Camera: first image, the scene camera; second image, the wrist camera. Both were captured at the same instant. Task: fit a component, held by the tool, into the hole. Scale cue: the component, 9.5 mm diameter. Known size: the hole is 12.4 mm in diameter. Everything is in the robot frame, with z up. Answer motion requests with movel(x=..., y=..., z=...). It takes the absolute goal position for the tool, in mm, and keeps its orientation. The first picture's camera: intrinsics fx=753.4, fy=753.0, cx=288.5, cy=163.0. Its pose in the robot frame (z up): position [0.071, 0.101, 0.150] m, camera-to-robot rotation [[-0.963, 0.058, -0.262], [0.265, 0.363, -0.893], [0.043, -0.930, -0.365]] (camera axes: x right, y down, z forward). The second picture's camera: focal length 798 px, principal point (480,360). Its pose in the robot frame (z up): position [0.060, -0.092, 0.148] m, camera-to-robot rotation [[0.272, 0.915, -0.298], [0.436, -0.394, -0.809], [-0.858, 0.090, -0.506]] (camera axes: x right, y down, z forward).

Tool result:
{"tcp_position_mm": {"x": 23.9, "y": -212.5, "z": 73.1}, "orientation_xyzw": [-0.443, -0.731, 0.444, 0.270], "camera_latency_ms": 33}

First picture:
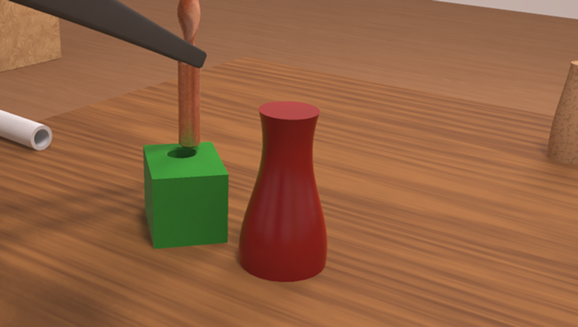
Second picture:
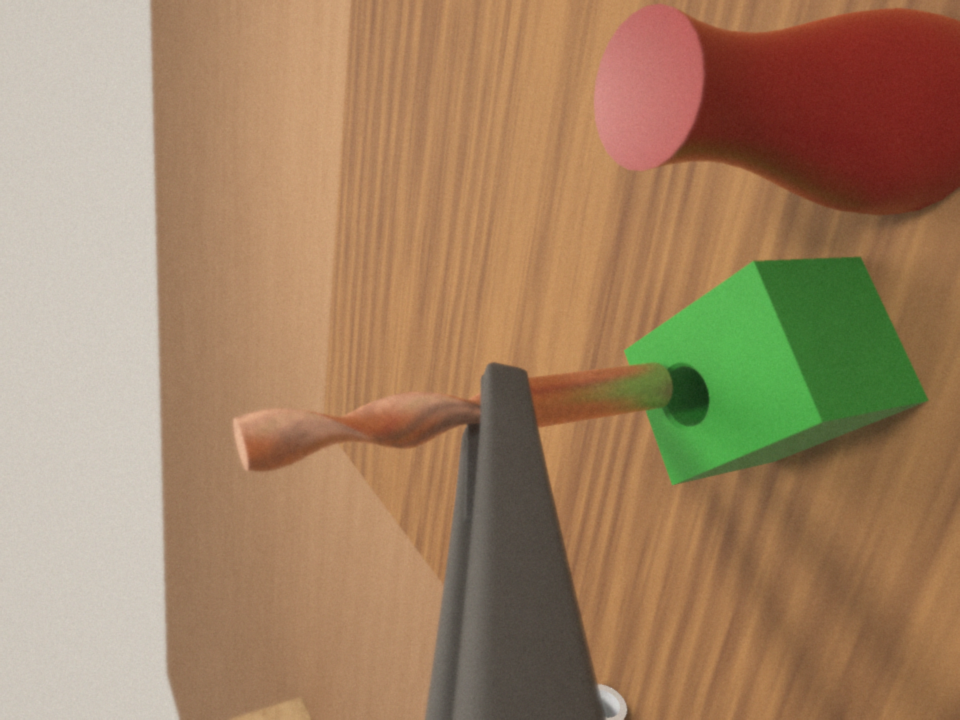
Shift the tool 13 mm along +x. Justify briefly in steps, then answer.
Now at {"x": 23.9, "y": -212.5, "z": 73.1}
Move by {"x": 13.0, "y": 0.0, "z": 0.0}
x: 23.9 + 13.0 = 36.9
y: -212.5 + 0.0 = -212.5
z: 73.1 + 0.0 = 73.1
Answer: movel(x=36.9, y=-212.5, z=73.1)
